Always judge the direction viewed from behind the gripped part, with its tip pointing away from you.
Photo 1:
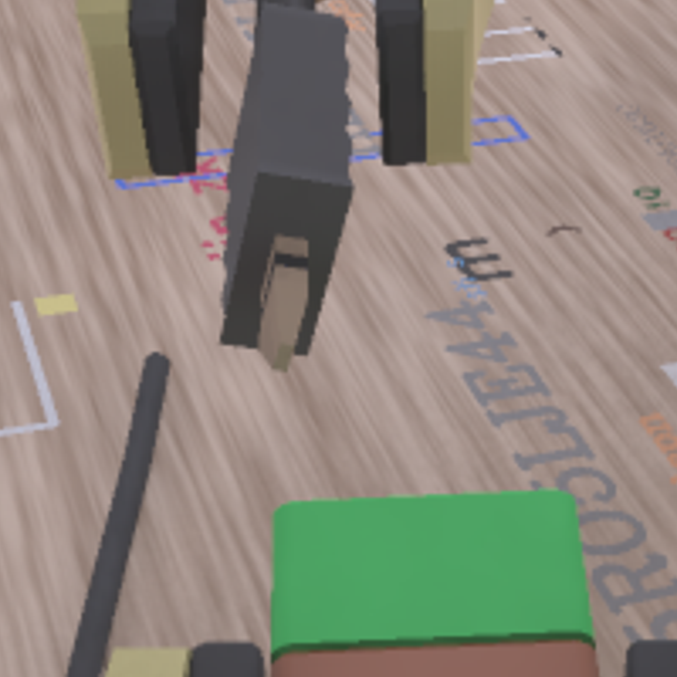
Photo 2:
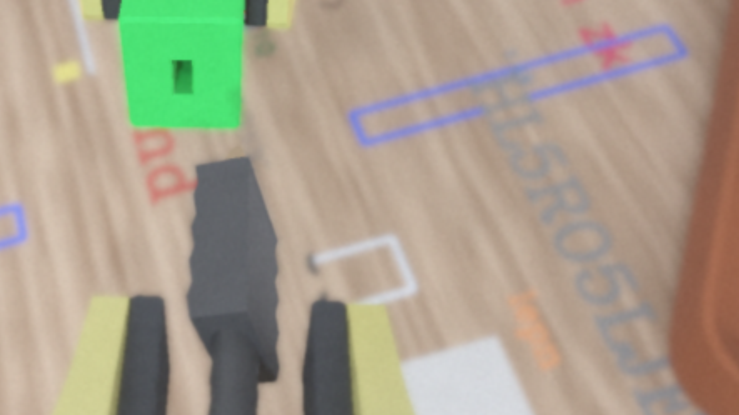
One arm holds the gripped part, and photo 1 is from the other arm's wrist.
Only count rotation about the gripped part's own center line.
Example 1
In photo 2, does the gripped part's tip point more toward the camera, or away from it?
Away
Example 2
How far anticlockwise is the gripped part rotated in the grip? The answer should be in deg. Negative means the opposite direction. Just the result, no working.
15
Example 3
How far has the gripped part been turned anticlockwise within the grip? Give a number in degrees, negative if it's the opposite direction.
15
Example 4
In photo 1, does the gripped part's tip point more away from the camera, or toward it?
Toward
